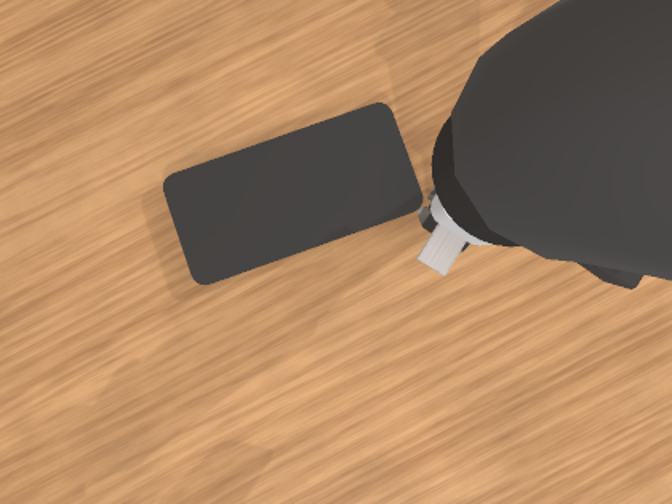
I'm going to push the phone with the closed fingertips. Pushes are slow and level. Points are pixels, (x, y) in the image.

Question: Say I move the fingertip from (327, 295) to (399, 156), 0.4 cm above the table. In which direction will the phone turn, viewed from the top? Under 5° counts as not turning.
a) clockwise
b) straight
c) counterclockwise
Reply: c
